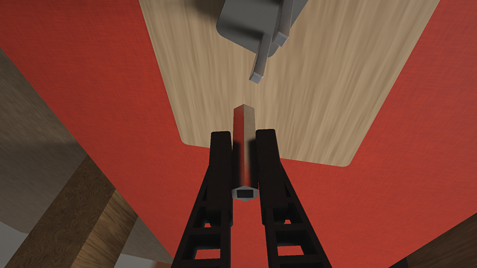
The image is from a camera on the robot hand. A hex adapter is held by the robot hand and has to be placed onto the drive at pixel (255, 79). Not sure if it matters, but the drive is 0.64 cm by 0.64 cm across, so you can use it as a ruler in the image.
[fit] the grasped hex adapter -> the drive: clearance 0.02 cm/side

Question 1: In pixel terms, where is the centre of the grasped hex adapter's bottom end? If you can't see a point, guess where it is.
[244, 112]
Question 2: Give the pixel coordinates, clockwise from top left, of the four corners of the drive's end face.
[253, 73], [262, 77], [257, 84], [249, 80]
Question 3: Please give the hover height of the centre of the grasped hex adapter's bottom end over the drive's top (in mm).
19
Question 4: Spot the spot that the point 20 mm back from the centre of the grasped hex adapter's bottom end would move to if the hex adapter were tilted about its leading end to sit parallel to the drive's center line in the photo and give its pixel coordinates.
[236, 140]
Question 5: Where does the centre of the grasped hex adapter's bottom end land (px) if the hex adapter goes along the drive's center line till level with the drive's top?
[249, 90]
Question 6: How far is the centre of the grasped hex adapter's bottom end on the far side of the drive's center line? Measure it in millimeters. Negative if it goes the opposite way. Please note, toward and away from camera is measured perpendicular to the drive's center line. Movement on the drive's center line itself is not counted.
9
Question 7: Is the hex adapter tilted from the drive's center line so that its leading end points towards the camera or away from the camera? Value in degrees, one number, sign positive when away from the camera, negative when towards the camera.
4
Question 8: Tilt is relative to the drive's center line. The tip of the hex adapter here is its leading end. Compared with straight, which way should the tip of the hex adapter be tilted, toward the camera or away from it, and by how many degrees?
Toward the camera, 4°
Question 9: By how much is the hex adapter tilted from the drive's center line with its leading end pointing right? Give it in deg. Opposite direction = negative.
-10
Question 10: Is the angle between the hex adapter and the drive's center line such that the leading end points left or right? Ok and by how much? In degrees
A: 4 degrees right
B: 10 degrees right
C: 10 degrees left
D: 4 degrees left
C
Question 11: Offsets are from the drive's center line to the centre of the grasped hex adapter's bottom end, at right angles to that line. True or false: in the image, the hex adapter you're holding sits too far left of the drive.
True
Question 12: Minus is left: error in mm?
-2 mm
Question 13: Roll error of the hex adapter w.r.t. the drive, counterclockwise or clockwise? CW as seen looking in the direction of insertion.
Counterclockwise
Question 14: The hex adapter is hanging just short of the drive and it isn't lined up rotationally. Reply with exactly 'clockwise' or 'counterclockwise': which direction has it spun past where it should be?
counterclockwise
